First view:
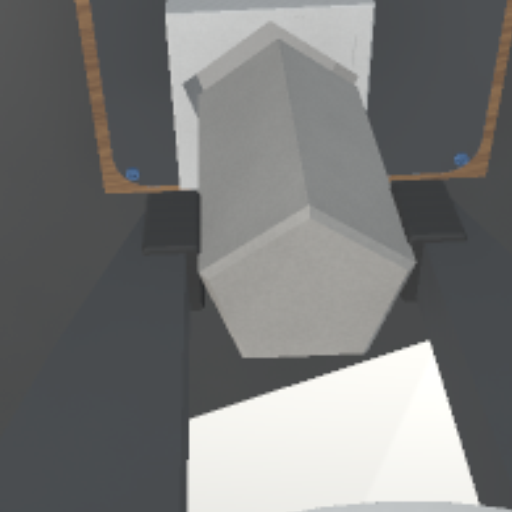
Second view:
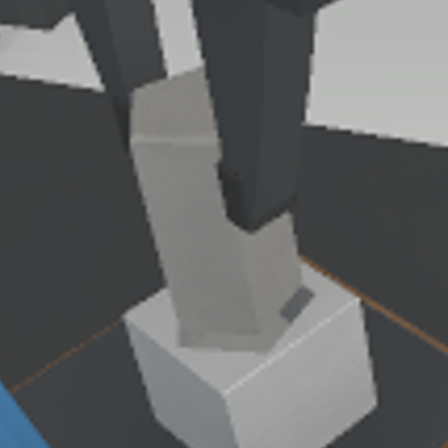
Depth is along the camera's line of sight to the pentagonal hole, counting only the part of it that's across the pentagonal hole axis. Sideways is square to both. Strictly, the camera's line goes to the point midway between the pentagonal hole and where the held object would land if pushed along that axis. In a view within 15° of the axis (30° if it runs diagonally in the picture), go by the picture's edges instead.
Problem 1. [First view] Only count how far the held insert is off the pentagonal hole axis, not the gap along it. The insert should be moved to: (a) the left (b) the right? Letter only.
a
